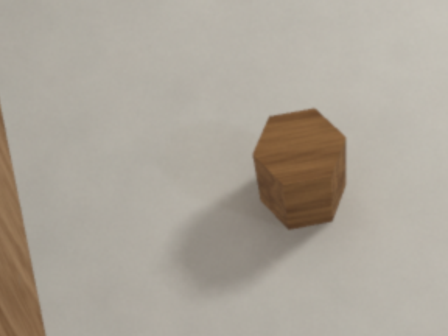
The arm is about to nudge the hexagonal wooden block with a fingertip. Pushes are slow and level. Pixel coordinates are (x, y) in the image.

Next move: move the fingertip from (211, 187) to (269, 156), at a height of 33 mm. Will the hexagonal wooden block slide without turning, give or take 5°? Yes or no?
No
